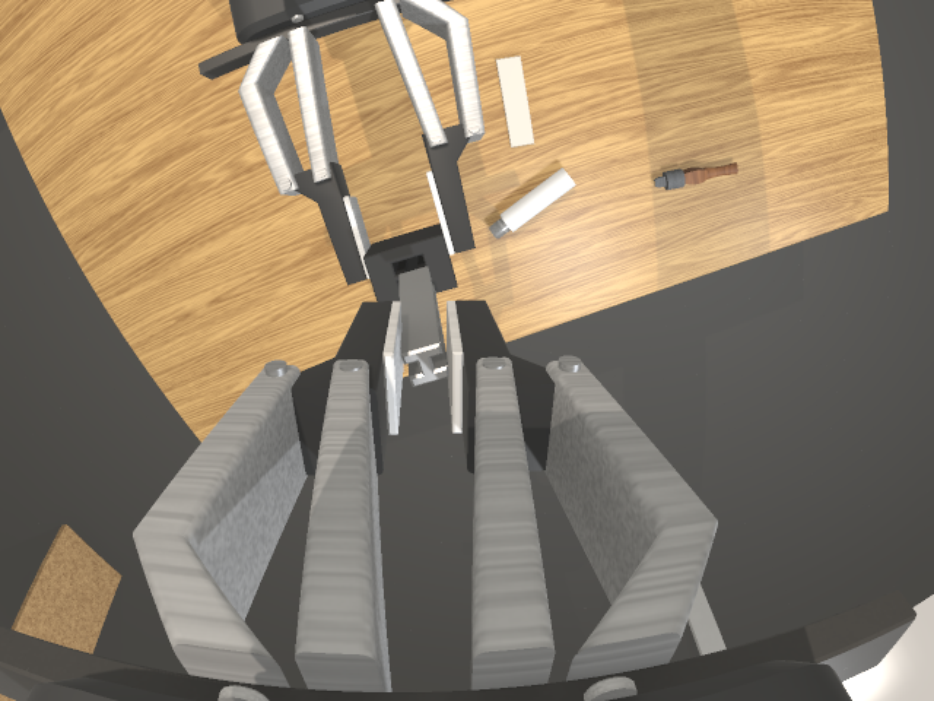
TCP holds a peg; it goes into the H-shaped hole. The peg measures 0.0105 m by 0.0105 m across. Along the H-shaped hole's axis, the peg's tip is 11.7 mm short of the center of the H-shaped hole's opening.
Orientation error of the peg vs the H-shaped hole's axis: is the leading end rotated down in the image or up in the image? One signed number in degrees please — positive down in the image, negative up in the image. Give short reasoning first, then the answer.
Leading end at [417, 282]
50 mm back along its center line: [424, 349]
If it were straight, that would be at [415, 325]
The difference has a component of 25.0 px down in the image
At about 3.49 px/mm, that's 25.0 / 3.49 = 7.2 mm
Its tail end leans asin(7.2 / 50) = 8° that way, so its leading end points up in the image
=> -8
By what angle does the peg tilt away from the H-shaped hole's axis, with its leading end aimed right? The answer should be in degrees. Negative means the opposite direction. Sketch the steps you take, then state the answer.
Leading end at [417, 282]
50 mm back along its center line: [424, 349]
If it were straight, that would be at [415, 325]
The difference has a component of 8.2 px right
At about 3.69 px/mm, that's 8.2 / 3.69 = 2.2 mm
Its tail end leans asin(2.2 / 50) = 3° that way, so its leading end points left
=> -3
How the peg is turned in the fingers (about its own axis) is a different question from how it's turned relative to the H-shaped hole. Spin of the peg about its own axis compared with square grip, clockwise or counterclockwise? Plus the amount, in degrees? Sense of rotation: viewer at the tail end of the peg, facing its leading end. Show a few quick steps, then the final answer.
Across its leading end, its midline runs from [405, 286] to [429, 279]
Square in the fingers, that would run from [405, 282] to [430, 282]
So it's rolled about 15° counterclockwise
=> 15° counterclockwise
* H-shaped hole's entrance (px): [411, 274]
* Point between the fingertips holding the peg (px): [424, 335]
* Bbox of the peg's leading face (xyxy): [402, 268, 432, 296]
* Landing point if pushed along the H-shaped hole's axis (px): [418, 275]
